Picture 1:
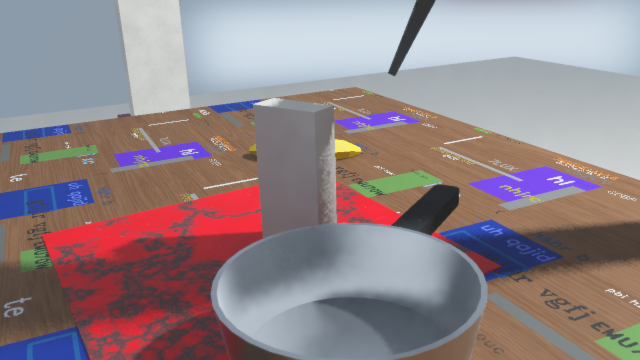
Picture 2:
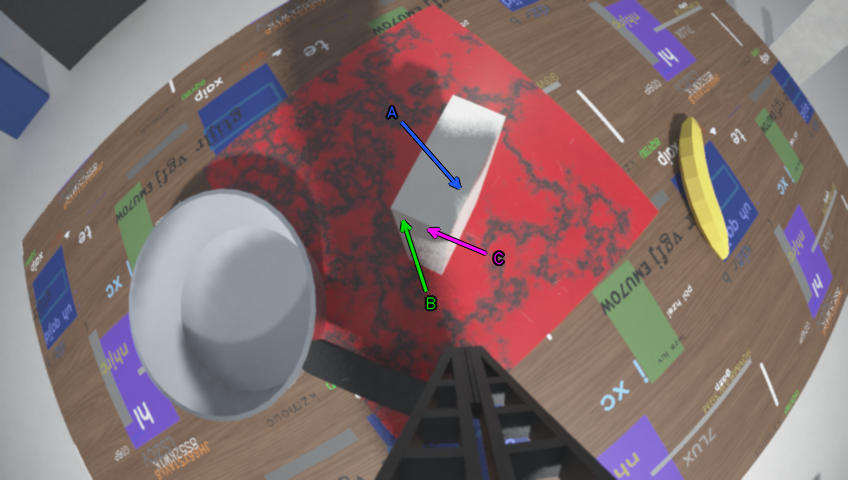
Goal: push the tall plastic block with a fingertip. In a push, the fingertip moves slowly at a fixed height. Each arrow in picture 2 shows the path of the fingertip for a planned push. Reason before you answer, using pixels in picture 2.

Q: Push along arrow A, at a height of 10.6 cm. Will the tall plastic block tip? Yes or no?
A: Center of mass: (446, 204)
Path: (402, 122) to (458, 187)
The push is 10.6 cm up, and the edge of the base is 1.6 cm past the center of mass.
Tipping takes table friction over about 0.2, and most tables have more.
Answer: Yes
